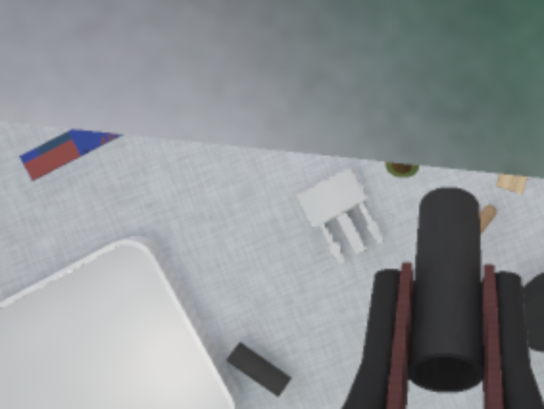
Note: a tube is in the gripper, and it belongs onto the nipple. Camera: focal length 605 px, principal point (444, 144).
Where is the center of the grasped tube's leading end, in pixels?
(449, 207)
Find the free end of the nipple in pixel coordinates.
(402, 165)
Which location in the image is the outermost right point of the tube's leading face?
(479, 209)
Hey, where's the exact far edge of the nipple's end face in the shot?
(401, 177)
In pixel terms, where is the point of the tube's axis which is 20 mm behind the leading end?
(447, 294)
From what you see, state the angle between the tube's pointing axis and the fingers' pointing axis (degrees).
4
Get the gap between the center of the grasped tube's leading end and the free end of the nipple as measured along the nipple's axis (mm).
11.5
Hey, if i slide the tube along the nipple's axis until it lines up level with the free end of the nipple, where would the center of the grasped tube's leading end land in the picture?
(450, 166)
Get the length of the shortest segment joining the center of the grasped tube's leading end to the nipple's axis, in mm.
10.0
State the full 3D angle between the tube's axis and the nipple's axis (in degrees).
0
